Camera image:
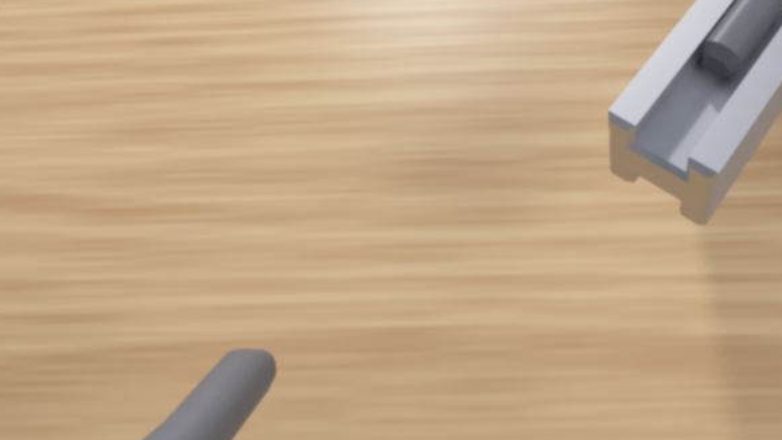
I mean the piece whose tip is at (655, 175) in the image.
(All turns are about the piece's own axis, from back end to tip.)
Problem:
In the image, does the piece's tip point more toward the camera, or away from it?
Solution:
Toward
